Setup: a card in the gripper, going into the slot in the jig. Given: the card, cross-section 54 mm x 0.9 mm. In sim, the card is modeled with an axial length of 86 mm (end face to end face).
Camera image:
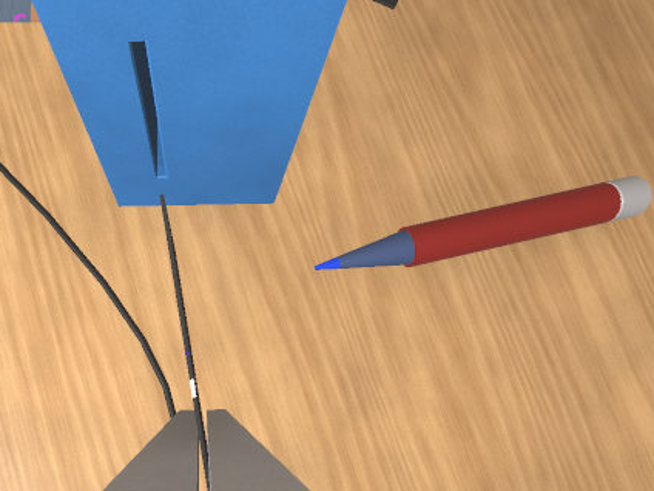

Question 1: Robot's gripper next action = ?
Swing the card's back end 8.5° left and 4.6° towards the camera, pivoting on its tip. Move the card 4.1 mm left and 10.4 mm towards the camera. Then push it straight in.
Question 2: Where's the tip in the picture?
x=169, y=229
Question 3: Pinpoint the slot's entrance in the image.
x=152, y=125
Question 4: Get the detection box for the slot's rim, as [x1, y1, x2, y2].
[131, 43, 166, 177]
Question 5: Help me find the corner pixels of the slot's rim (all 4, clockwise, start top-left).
x=131, y=43, x=145, y=43, x=166, y=177, x=157, y=177
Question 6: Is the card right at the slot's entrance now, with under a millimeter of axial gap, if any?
no
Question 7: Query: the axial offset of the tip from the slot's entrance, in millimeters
23.7 mm
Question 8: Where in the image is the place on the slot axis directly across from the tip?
x=153, y=213
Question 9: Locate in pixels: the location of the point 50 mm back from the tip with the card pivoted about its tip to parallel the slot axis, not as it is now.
x=171, y=414
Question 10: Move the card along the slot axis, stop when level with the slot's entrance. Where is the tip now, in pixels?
x=168, y=147
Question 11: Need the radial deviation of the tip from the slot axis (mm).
11.1 mm
